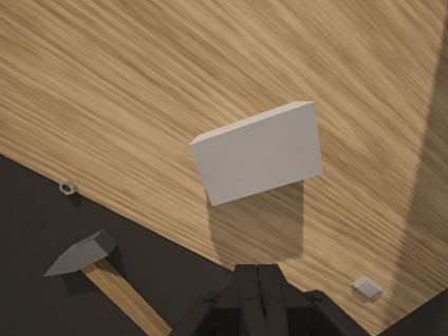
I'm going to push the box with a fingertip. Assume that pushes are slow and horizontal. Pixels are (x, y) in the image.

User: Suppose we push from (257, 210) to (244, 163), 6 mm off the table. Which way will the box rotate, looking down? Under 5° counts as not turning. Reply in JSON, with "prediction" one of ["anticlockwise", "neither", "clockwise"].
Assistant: {"prediction": "clockwise"}
